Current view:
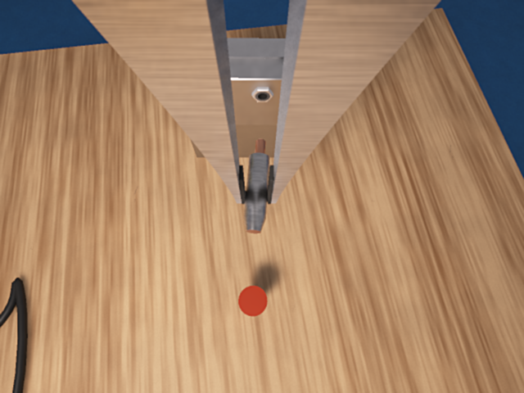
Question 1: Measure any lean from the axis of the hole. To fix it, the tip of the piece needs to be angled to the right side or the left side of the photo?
It needs to be angled to the left side.
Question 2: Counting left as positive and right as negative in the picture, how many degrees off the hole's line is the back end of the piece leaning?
4°
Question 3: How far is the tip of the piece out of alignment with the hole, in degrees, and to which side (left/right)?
4 degrees, right
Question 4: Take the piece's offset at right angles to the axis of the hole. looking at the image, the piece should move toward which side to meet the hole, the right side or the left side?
the right side
